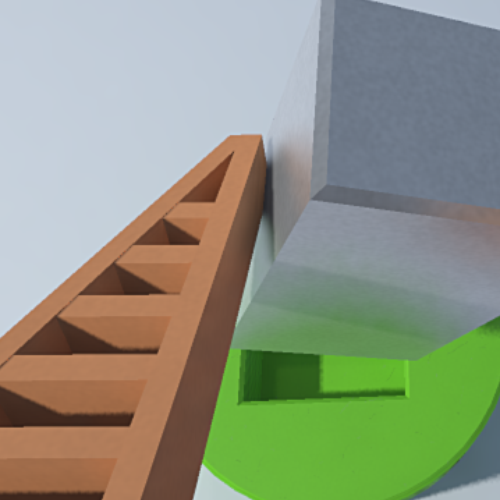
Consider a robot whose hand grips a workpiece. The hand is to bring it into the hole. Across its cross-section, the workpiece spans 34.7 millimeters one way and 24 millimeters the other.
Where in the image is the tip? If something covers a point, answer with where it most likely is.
[325, 290]
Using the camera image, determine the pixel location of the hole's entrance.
[324, 339]
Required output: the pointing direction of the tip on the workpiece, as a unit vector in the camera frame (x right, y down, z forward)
[-0.34, 0.39, 0.86]
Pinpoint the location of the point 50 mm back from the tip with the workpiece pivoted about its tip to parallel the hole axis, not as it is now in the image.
[275, 175]
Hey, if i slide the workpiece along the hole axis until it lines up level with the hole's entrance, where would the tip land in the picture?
[347, 342]
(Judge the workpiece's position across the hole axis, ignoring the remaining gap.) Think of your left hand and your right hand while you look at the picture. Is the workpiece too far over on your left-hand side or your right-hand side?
It's too far over on the right-hand side.
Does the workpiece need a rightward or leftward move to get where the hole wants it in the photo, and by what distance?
Leftward, 5.6 mm
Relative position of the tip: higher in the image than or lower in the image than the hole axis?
Lower
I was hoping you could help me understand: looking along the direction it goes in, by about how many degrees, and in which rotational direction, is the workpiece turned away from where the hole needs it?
2° clockwise
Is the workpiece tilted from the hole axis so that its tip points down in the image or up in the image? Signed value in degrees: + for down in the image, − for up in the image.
1
